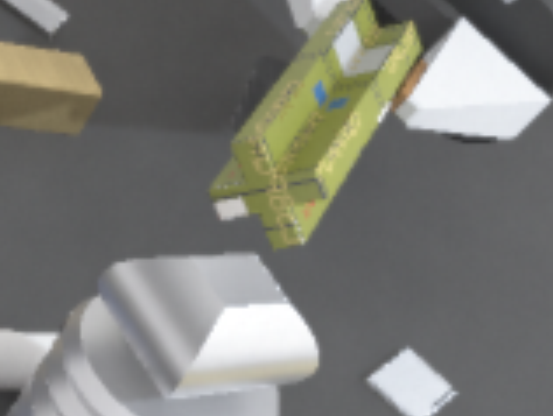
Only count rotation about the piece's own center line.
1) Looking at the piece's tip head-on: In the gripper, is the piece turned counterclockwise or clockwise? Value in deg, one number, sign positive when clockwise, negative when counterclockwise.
31
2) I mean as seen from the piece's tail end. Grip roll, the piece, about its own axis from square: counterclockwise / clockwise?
Counterclockwise
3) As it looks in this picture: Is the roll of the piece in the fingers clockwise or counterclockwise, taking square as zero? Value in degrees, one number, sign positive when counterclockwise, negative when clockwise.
-31
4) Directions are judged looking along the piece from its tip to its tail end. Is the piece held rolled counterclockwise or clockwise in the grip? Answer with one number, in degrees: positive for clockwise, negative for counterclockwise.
31
